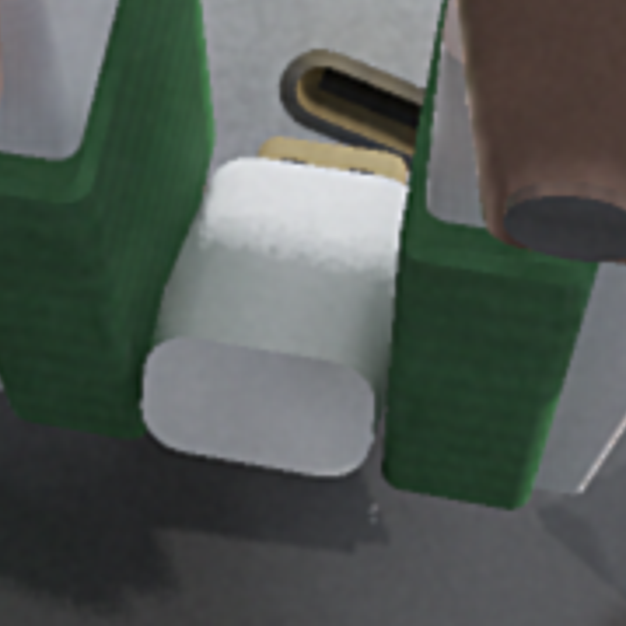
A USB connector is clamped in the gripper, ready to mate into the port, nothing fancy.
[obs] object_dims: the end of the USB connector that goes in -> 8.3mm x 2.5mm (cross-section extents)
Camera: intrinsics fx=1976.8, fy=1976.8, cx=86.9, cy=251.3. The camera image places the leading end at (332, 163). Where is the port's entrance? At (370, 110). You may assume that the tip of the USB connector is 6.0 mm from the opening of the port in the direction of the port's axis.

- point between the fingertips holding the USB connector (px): (295, 299)
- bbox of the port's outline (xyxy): [296, 66, 445, 155]
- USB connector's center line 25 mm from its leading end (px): (257, 405)
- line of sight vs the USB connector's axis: 27°
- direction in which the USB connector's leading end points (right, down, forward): [0.24, -0.47, 0.85]
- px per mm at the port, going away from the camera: 15.8
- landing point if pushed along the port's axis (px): (346, 118)
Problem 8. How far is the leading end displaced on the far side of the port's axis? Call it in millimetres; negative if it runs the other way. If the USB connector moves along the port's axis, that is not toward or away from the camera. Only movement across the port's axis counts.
+0.9
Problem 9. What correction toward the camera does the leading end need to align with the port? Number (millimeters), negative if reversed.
+0.9
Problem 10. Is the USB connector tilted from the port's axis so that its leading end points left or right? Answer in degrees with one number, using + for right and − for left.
0
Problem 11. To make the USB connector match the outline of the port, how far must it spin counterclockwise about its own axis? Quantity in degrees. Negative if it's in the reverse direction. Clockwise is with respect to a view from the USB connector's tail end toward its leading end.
-16
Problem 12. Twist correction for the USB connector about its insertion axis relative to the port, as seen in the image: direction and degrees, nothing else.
clockwise 16°
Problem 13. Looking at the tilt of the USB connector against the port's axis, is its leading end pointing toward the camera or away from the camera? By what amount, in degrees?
0°
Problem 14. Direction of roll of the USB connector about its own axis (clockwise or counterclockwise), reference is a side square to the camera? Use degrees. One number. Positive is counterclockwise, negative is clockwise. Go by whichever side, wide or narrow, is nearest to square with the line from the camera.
+9
